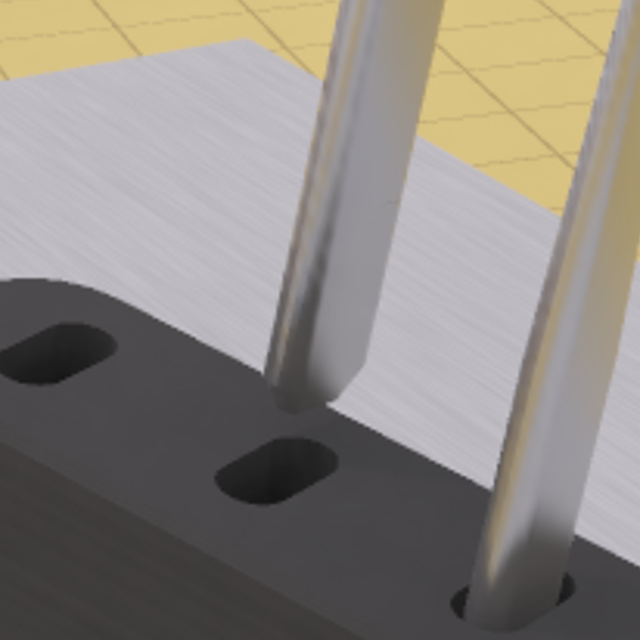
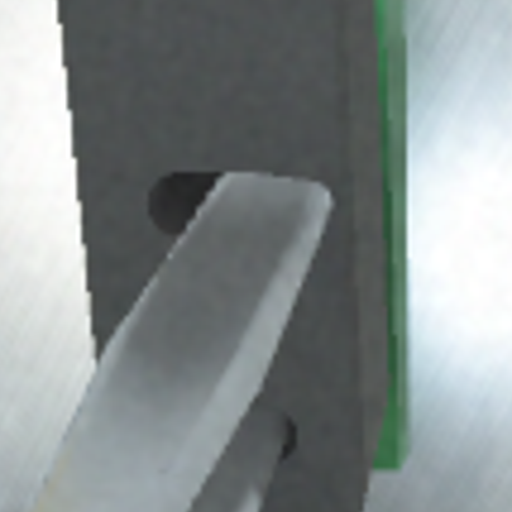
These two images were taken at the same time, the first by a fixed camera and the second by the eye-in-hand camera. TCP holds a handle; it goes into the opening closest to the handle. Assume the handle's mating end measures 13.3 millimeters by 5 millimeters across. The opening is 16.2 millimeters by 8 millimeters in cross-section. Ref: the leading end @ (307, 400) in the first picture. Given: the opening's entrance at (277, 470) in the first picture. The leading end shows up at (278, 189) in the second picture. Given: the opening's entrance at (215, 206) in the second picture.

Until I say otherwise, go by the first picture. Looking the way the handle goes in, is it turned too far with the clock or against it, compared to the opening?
With it

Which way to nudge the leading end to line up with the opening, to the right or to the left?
Left

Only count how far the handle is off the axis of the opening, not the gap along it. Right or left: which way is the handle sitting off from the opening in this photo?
right

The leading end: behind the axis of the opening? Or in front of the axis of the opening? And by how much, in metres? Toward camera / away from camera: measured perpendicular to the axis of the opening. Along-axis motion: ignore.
0.0086 m behind

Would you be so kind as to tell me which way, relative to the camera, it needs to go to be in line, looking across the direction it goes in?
Toward the camera

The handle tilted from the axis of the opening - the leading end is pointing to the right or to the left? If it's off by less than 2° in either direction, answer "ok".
ok

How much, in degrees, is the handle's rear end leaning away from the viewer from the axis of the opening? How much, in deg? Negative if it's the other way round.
0

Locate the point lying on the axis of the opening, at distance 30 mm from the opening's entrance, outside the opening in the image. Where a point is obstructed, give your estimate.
(328, 213)

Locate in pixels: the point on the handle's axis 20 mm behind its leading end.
(343, 231)

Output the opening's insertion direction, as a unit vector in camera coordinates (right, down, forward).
[-0.14, 0.85, 0.50]

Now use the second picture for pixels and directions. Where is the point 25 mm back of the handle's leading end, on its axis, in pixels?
(247, 247)

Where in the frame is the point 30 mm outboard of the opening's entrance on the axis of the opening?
(166, 276)

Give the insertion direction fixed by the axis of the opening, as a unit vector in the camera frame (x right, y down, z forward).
[-0.01, -0.40, 0.92]

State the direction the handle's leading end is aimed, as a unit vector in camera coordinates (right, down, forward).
[-0.02, -0.40, 0.91]

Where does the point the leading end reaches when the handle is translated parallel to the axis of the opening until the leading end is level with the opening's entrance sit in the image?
(283, 181)

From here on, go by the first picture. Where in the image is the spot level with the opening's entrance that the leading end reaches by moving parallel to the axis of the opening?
(301, 432)
